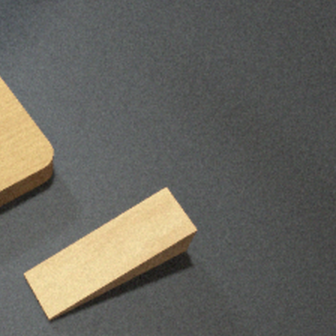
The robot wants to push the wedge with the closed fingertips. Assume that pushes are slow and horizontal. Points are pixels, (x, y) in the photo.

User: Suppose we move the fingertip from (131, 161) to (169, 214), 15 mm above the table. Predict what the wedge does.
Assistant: It slides, and turns clockwise by about 25° (seen from above).
